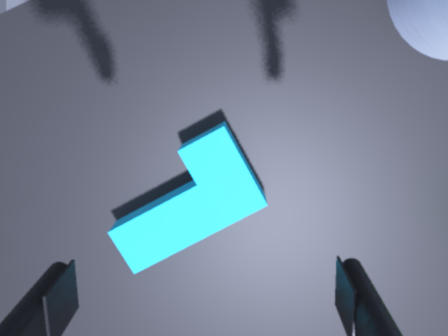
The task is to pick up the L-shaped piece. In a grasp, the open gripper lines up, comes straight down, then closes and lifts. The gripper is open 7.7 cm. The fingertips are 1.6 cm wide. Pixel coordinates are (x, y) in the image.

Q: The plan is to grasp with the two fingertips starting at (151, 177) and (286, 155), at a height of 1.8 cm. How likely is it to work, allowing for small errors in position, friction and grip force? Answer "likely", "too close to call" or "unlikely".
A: likely
